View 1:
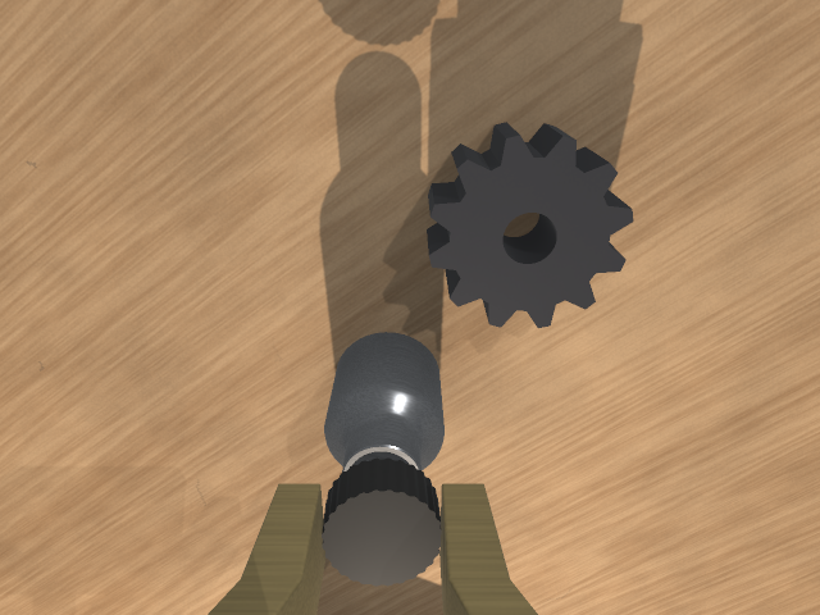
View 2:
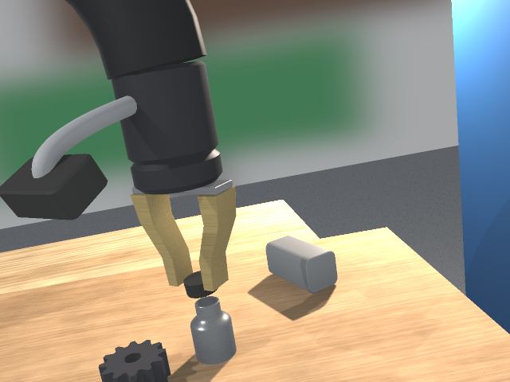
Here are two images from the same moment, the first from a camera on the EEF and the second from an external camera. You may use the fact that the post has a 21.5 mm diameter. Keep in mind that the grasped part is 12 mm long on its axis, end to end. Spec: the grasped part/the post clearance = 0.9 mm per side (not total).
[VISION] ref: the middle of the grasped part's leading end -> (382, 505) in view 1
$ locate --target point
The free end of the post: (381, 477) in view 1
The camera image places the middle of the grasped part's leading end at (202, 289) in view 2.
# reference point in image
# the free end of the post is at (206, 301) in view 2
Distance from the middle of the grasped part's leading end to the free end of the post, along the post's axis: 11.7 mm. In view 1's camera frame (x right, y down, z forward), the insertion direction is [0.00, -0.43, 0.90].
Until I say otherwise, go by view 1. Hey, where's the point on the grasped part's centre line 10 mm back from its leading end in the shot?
(382, 533)
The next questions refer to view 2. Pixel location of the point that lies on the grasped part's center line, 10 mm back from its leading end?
(200, 279)
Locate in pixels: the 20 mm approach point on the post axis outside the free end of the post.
(202, 280)
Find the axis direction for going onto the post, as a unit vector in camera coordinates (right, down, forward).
[0.15, 0.96, 0.25]
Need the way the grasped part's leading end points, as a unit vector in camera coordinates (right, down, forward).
[0.23, 0.93, 0.28]
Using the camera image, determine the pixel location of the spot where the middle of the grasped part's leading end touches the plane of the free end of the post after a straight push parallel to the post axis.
(205, 302)
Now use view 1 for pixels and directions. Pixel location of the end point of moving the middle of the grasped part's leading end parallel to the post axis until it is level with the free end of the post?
(384, 473)
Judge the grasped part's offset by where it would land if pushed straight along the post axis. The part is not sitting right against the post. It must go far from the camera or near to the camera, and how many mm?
Far from the camera, by 1.5 mm.
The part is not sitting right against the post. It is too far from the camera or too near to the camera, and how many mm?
Too near to the camera, by 1.5 mm.
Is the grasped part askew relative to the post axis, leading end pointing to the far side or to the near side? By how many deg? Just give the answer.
4° to the far side
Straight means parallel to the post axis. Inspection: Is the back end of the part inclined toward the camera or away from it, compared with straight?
The back end is inclined 4° toward the camera.
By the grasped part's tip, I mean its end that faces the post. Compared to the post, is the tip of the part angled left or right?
Left.
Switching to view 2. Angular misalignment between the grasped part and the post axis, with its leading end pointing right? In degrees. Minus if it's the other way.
5
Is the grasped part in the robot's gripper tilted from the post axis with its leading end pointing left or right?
right
